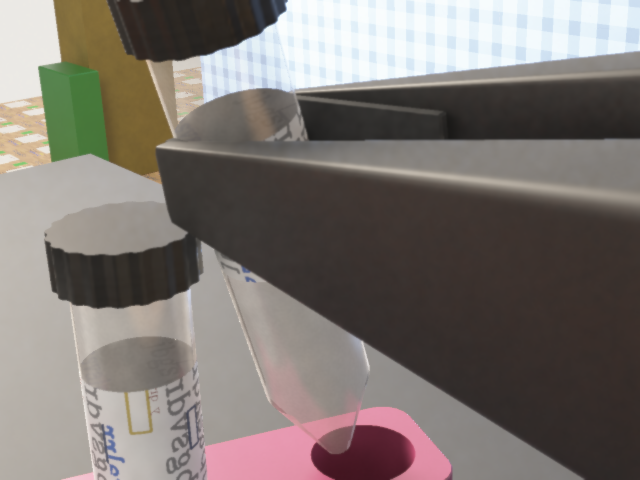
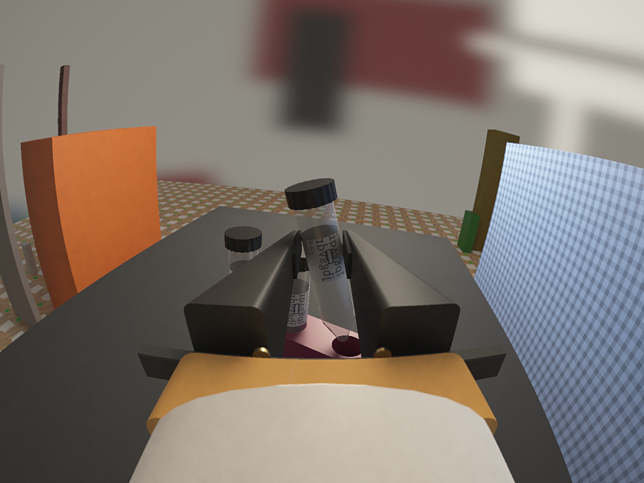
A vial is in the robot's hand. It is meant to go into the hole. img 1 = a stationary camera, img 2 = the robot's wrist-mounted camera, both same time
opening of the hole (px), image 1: (362, 453)
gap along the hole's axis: 2.6 mm
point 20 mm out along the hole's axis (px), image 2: (351, 326)
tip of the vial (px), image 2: (343, 339)
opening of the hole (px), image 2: (347, 345)
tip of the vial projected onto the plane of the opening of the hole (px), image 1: (338, 453)
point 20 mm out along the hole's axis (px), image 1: (361, 383)
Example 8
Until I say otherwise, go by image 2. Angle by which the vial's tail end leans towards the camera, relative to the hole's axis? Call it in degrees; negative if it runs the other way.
3.5
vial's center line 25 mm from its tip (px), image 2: (337, 315)
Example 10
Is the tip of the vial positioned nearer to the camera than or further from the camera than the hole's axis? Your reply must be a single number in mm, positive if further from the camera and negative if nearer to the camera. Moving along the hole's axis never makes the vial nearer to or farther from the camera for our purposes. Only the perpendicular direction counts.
4.0
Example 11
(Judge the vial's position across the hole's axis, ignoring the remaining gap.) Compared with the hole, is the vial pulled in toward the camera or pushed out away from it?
Pushed out
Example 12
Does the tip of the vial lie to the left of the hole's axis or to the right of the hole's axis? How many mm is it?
left, 4.7 mm
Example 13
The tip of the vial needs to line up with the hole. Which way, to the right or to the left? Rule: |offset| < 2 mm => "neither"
right
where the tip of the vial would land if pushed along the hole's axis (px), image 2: (342, 341)
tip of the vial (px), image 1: (338, 444)
